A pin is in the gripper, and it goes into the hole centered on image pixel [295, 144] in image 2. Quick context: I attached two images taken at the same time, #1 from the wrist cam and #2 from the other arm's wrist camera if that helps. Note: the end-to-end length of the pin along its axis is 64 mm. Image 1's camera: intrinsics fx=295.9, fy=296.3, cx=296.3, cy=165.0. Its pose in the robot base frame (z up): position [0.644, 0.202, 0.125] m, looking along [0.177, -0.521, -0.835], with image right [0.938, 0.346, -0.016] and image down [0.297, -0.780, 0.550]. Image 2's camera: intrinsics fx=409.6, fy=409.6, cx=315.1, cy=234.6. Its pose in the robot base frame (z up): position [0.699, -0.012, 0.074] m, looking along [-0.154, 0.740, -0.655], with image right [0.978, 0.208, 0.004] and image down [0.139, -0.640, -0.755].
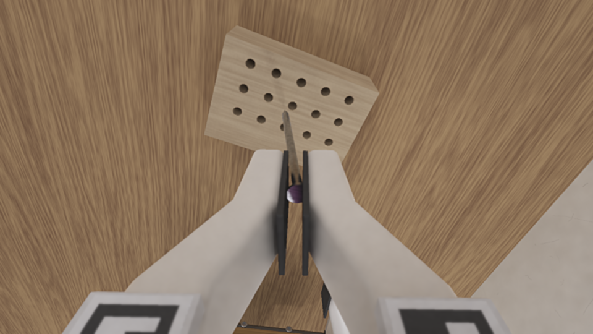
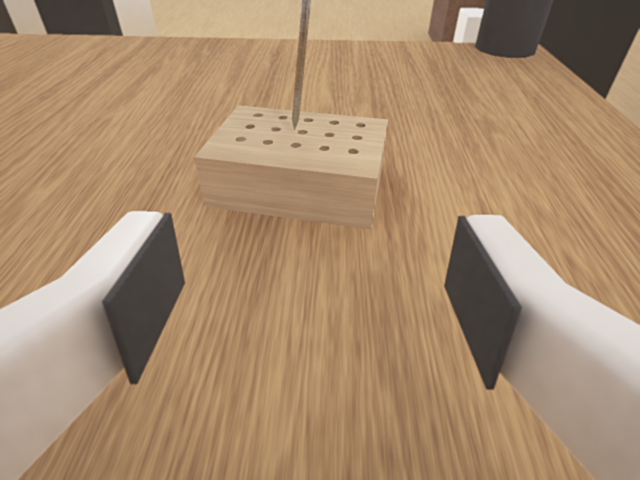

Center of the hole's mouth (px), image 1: [284, 127]
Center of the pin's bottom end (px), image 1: [284, 110]
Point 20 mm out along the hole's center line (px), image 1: [281, 147]
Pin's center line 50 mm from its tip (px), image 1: [294, 168]
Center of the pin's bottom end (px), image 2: [294, 130]
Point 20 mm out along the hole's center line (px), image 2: [294, 98]
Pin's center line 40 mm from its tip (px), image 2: [303, 30]
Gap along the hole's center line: 0.0018 m
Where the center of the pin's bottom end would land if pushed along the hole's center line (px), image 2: [294, 133]
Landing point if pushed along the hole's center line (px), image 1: [284, 109]
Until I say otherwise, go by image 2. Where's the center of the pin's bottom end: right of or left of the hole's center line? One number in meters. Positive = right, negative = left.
-0.0003
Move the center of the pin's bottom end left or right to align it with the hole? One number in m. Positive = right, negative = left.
0.0003
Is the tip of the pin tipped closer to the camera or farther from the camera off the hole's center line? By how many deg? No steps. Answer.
Closer, 0.7°
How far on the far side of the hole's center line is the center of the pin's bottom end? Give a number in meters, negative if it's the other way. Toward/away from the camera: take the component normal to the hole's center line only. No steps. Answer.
0.0099
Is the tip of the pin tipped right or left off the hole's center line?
Left
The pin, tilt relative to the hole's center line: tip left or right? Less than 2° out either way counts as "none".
Left
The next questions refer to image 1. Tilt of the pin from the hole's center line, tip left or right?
Left
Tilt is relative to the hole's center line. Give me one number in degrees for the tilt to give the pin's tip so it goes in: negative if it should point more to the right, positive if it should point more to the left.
-6.6°
